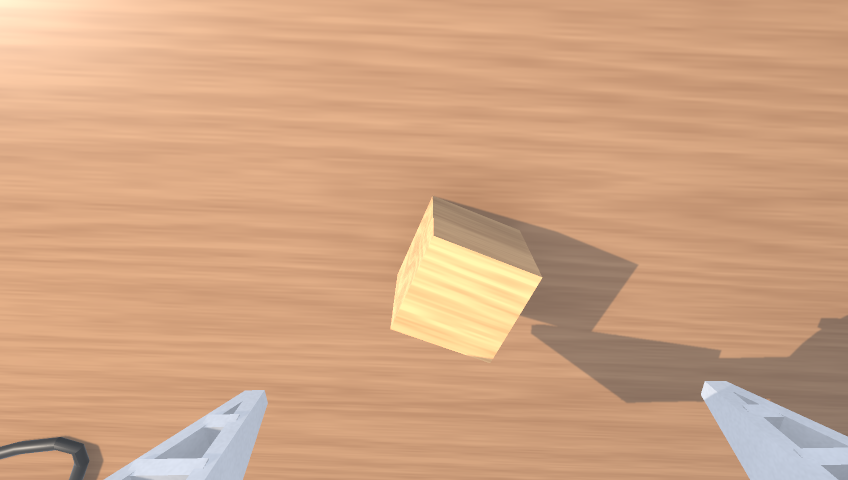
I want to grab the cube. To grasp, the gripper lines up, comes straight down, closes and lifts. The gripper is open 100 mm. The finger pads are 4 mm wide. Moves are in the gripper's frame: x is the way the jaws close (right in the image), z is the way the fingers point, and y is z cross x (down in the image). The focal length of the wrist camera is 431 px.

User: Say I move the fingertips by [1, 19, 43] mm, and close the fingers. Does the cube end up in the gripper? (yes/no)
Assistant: no

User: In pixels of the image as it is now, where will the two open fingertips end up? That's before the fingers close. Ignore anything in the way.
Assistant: [322, 344] and [618, 337]

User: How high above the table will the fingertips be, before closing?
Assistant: 20 mm

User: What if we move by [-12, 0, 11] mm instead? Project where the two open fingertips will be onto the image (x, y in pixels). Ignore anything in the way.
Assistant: [235, 364] and [628, 355]

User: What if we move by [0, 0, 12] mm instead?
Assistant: [282, 361] and [674, 352]

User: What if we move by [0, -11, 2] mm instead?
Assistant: [260, 352] and [707, 342]

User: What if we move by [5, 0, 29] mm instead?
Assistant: [316, 322] and [662, 314]

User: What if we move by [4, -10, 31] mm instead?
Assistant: [309, 287] and [661, 278]

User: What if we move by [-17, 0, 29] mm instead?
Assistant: [243, 324] and [586, 316]

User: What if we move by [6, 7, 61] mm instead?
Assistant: [343, 285] and [619, 278]

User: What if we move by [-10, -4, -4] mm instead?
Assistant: [211, 396] and [668, 387]
